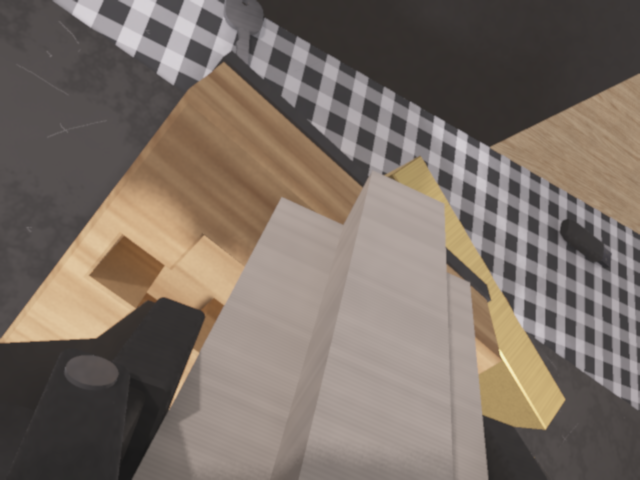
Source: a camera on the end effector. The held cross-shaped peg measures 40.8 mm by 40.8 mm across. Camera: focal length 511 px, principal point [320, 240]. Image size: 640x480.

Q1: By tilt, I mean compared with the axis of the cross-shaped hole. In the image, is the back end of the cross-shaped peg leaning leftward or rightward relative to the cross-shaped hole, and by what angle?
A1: Leftward, 3°
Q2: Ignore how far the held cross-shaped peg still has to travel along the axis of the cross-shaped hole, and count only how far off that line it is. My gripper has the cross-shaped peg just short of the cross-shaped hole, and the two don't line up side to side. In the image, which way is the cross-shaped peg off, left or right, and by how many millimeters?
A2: Right, 33.9 mm
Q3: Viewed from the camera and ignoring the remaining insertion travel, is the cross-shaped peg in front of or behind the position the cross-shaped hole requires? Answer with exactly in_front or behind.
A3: in_front
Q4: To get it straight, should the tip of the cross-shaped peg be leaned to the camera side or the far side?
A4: Lean it 3° to the far side.
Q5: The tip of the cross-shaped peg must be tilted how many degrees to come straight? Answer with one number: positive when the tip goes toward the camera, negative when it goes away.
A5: -3°
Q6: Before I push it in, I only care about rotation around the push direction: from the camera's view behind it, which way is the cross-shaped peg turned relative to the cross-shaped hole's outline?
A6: Counterclockwise
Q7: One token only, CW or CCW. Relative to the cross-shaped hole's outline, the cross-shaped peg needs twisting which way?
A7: CW
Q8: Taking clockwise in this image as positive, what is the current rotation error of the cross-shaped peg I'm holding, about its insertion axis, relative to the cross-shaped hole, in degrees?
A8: -19°
